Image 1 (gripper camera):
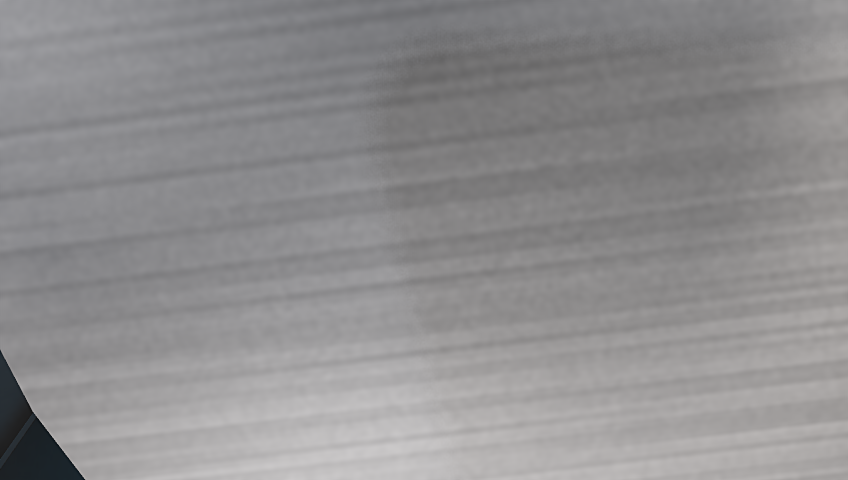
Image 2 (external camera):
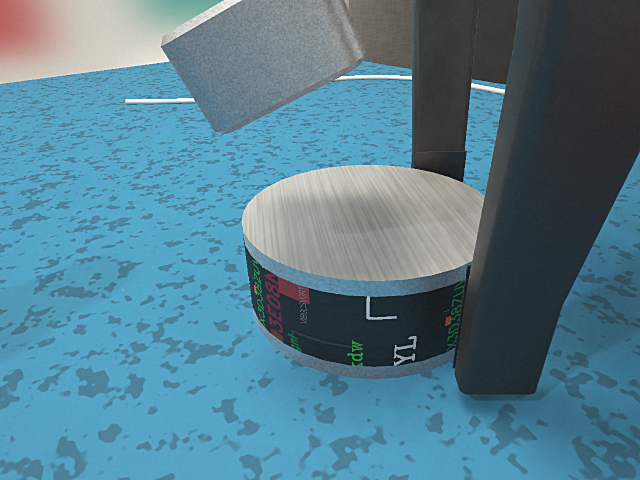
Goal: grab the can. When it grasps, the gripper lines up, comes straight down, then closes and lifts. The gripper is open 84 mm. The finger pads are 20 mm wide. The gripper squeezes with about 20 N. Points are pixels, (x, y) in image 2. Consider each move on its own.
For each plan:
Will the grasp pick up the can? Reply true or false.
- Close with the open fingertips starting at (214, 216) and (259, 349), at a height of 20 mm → false
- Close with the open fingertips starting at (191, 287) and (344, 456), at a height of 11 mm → false
